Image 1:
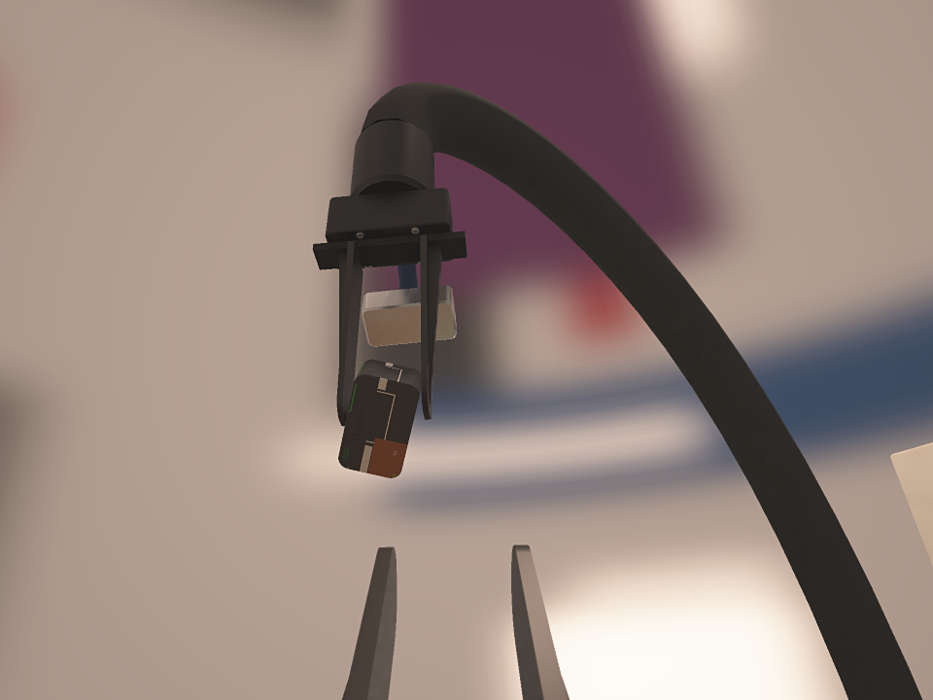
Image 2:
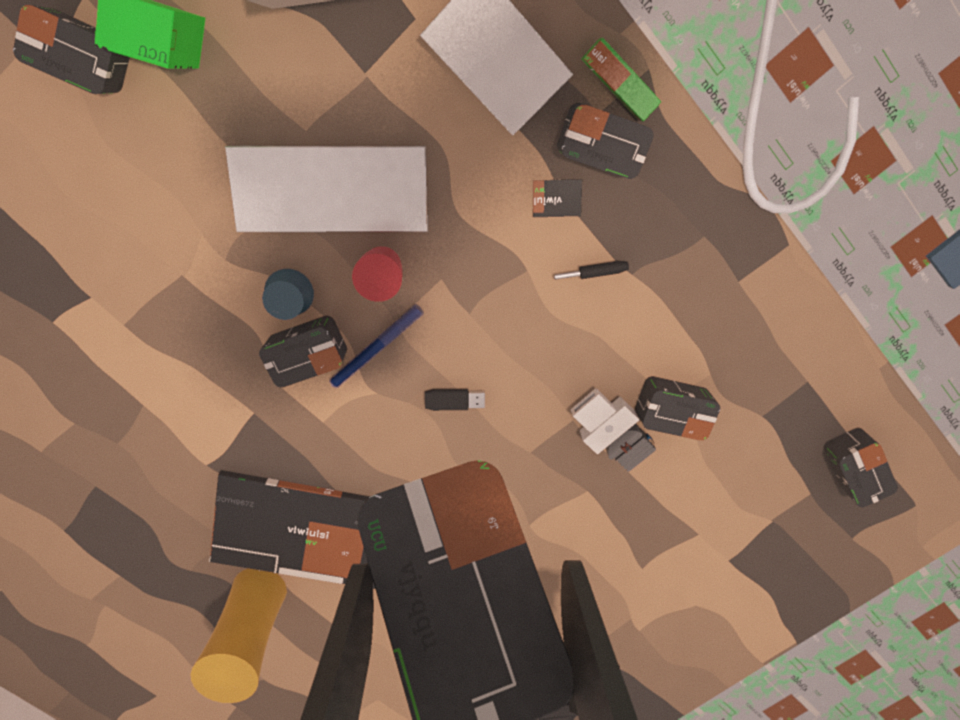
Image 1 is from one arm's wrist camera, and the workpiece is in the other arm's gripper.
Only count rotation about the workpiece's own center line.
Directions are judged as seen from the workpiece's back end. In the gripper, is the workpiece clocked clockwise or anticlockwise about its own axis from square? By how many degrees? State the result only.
Anticlockwise, 19°
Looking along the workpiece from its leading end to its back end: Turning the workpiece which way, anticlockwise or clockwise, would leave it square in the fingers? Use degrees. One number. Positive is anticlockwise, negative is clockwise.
19
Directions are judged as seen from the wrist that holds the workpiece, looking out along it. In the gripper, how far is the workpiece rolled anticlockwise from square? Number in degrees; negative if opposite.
19
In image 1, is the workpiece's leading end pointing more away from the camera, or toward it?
Toward
